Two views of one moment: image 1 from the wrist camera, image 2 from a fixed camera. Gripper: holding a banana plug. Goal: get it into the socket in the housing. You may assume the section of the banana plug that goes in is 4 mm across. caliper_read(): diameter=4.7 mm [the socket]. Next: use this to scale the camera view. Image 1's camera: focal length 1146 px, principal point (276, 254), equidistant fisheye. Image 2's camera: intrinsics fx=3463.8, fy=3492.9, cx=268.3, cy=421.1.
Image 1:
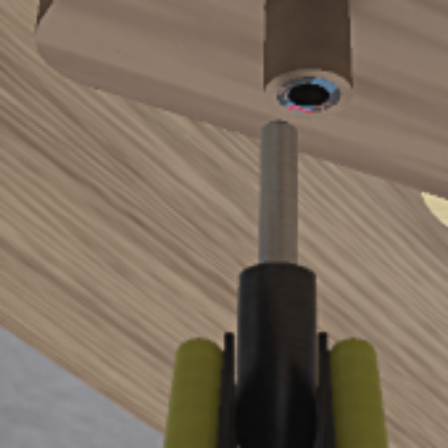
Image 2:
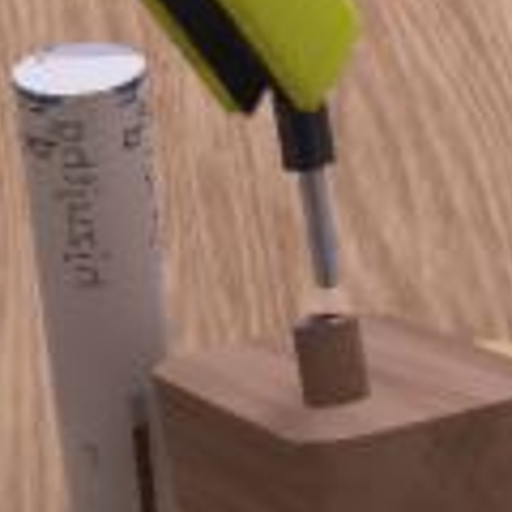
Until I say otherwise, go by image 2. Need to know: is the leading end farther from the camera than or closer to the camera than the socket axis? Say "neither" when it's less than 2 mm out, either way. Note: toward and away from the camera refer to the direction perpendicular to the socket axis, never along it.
closer
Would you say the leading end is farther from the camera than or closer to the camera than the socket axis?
closer
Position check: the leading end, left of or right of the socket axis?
right
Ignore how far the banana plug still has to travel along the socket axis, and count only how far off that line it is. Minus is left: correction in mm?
-2 mm
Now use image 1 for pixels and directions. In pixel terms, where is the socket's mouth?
(308, 95)
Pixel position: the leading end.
(278, 127)
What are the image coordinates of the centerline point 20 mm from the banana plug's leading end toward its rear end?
(277, 297)
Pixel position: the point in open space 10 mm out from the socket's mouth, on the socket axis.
(309, 172)
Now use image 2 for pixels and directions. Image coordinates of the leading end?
(329, 286)
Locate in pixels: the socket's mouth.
(323, 317)
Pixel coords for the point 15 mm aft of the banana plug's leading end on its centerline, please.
(313, 185)
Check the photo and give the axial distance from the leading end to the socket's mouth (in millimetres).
5
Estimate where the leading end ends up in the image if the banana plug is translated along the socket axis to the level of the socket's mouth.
(335, 320)
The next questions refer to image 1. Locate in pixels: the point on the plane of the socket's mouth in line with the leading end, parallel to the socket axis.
(278, 88)
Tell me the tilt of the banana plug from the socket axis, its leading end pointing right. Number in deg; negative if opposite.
0
